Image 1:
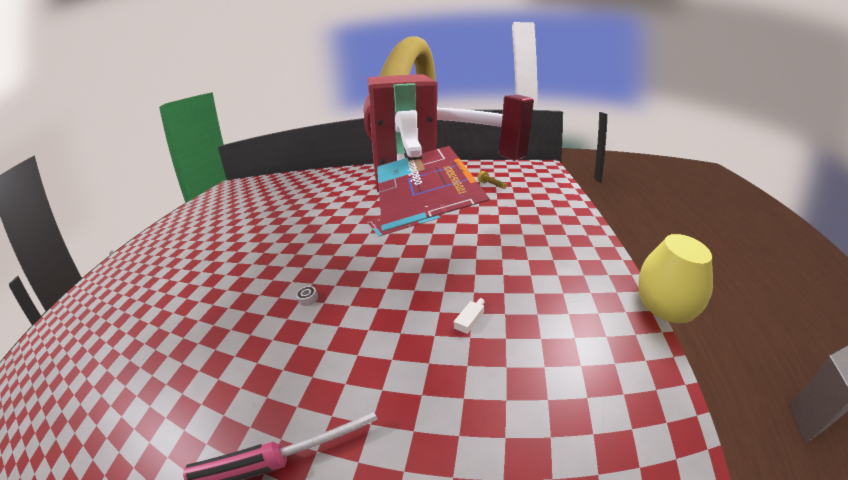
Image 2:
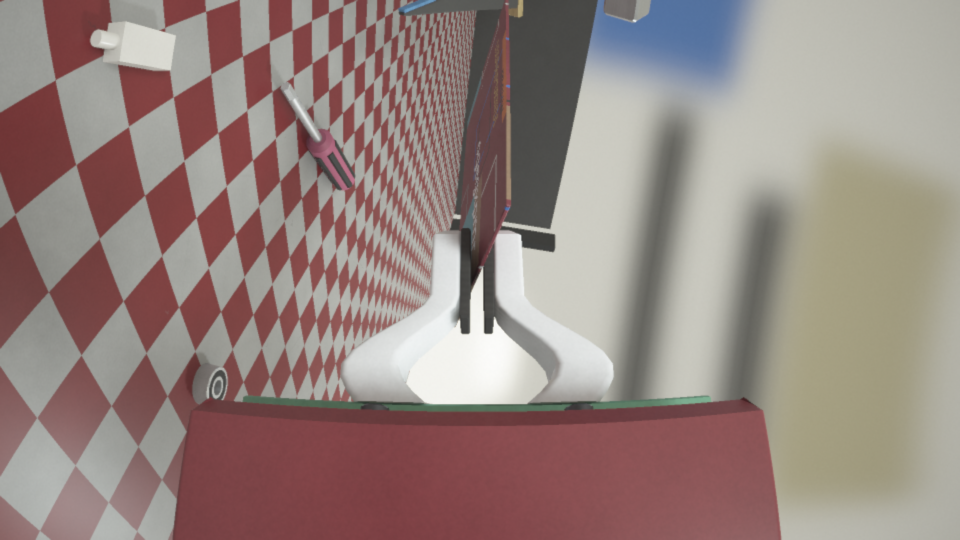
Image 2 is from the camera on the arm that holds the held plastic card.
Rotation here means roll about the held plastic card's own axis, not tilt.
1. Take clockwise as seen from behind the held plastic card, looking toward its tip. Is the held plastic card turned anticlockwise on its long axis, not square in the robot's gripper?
No
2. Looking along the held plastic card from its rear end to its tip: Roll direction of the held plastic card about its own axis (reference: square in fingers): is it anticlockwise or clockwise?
Clockwise
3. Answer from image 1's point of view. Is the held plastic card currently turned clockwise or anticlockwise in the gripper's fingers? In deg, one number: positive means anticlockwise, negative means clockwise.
13
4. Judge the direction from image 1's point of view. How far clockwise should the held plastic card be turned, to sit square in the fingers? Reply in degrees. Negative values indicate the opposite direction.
13
